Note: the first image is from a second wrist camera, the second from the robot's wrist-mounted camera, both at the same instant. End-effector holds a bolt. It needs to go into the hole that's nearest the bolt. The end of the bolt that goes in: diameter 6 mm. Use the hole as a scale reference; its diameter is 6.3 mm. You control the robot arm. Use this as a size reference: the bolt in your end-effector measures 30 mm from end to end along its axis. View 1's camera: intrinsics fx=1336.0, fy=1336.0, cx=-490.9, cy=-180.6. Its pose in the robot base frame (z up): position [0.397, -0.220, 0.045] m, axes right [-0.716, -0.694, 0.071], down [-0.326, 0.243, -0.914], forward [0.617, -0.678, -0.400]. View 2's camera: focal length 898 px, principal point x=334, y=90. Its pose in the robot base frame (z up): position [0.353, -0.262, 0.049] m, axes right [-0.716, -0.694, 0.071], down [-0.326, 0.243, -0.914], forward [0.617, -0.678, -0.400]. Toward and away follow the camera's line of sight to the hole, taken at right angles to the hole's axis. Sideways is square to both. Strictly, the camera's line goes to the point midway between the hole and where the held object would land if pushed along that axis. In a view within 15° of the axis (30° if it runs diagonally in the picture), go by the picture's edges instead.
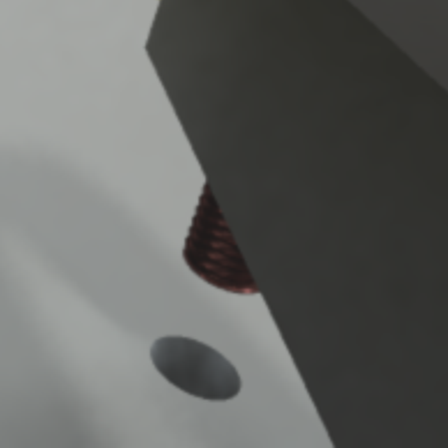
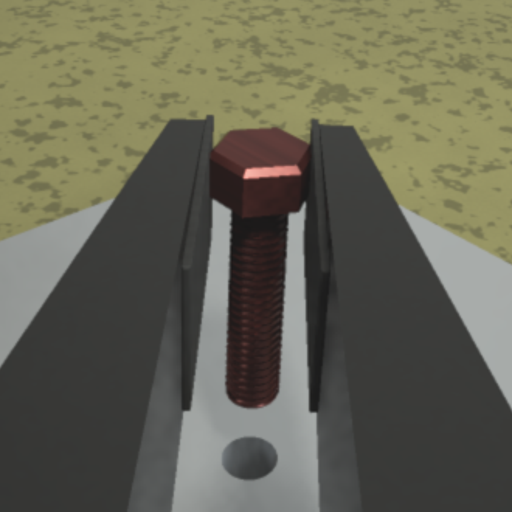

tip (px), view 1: x=224, y=267
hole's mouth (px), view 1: x=195, y=367
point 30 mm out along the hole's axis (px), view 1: x=319, y=28
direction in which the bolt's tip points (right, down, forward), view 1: [-0.07, 0.92, 0.39]
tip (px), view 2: x=252, y=390
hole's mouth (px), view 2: x=249, y=457
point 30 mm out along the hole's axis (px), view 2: x=259, y=230
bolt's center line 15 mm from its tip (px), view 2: x=257, y=276
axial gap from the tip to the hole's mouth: 9.1 mm
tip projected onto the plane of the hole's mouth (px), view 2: x=249, y=453
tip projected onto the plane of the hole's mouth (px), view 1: x=190, y=360
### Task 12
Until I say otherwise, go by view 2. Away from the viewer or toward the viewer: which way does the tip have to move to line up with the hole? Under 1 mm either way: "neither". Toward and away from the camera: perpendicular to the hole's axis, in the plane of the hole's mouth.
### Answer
neither
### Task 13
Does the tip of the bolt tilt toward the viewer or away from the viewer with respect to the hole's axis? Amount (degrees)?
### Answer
0 degrees
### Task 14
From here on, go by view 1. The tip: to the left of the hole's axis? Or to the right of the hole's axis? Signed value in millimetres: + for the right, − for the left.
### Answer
-0.4
